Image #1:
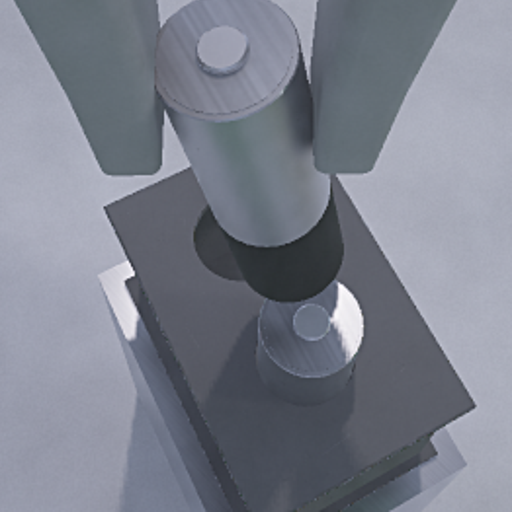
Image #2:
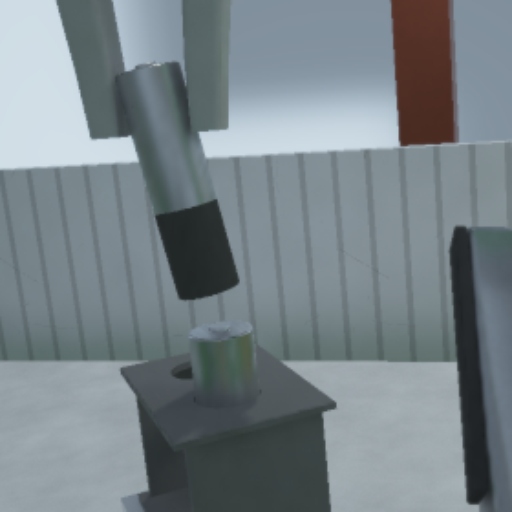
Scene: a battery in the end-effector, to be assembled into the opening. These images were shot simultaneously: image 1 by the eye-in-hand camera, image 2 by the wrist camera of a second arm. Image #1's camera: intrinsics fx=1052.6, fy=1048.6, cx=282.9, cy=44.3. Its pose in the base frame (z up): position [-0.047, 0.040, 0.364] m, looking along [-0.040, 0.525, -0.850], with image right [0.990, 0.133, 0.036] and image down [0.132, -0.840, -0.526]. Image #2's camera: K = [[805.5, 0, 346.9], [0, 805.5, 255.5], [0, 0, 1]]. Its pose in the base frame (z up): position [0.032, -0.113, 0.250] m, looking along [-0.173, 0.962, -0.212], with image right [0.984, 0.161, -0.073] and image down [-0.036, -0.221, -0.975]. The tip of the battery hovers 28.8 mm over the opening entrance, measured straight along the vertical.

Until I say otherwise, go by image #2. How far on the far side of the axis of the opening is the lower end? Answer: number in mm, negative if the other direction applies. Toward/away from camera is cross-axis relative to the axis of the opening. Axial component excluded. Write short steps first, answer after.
Image #2: lower end at (209, 290), opening at (200, 368)
Image #1: lower end at (290, 251), opening at (240, 235)
Let g be the gap along the axis, d the offset away from image #2's camera, and s the offset to the right in image #2
s ≈ 5.3 mm
In image #2 it looks 22.1 mm out along the axis: 0.95 g + 0.33 d = 22.1
In image #1 it looks -2.7 mm out along the axis: 0.37 g + 0.91 d + 0.2 s = -2.7
Solving: g = 28.8 mm, d = -15.8 mm
Final answer: -15.8
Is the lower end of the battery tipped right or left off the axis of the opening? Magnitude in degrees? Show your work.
Lower end at (209, 290)
50 mm back along its center line: (161, 122)
If it were straight, that would be at (190, 117)
The difference has a component of 28.6 px left
At about 3.64 px/mm, that's 28.6 / 3.64 = 7.9 mm
Its rear end leans asin(7.9 / 50) = 9° that way, so its lower end points right
Final answer: Right, 9°
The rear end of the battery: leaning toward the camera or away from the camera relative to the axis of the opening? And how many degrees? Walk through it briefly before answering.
If it were straight, the battery would be seen about 76° from end-on
It's seen about 79° from end-on
Its rear end leans 79 - 76 = 3° away from the camera, so its lower end points toward the camera
Final answer: Away, 3°
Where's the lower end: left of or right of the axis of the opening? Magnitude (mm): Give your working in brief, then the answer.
Lower end at (209, 290), opening at (200, 368)
Gap along the axis ≈ 28.8 mm
Pushed straight in, it lands at (220, 383)
Its miss has a component of 17.3 px right
Scale that way ≈ 3.3 px/mm
Offset = 17.3 / 3.3 = 5.2 mm
Final answer: Right, 5.2 mm
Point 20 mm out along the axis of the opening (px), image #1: (241, 195)
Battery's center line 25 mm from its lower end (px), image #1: (270, 191)
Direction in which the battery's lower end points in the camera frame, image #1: [0.13, 0.53, 0.84]
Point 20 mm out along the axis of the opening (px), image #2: (193, 308)
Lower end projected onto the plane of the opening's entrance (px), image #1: (284, 304)
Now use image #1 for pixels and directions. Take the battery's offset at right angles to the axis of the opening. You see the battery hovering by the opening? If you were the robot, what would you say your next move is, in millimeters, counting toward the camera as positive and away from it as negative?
-13.7 mm
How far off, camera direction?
13.7 mm too close to the camera.
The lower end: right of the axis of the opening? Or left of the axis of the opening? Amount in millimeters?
Right, 9.3 mm
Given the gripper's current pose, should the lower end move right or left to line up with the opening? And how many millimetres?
Left, 9.3 mm
